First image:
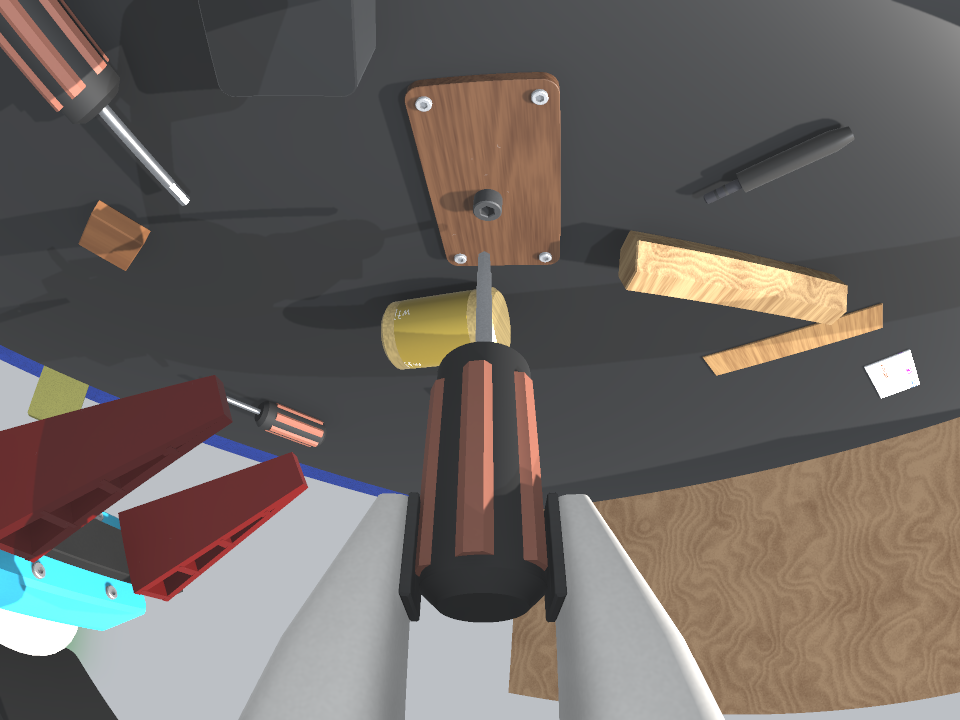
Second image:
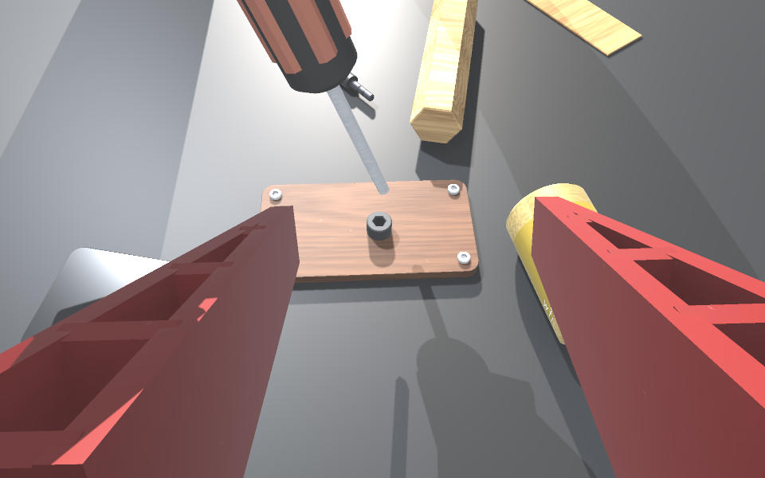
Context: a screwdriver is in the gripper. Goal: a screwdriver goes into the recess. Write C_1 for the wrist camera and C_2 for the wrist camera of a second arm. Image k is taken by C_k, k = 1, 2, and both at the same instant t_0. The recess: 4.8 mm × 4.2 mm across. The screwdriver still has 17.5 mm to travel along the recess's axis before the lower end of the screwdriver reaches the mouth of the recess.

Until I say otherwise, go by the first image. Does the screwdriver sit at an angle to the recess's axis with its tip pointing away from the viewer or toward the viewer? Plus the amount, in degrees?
away, 20 degrees
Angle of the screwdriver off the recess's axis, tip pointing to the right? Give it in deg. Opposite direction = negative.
-2
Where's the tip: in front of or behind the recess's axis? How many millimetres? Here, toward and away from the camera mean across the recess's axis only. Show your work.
The first image: tip at (484, 256), recess at (487, 211)
The second image: tip at (384, 191), recess at (379, 221)
Let g be the gap along the axis, d the offset away from the first image's camera, and s the offset to the right in the first image
s ≈ 0.2 mm
In the first image it looks 13.6 mm out along the axis: 0.72 g + 0.7 d = 13.6
In the second image it looks 1.6 mm across the axis (right is positive): 0.99 d + 0.11 s = 1.6
Solving: g = 17.3 mm, d = 1.6 mm
So: behind, 1.6 mm
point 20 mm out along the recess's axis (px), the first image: (483, 259)
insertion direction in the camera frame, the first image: [0.07, -0.89, 0.46]
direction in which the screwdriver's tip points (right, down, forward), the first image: [0.01, -0.67, 0.74]
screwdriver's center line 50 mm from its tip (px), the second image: (325, 73)
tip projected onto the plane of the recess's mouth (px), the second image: (383, 221)
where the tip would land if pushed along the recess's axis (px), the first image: (487, 215)
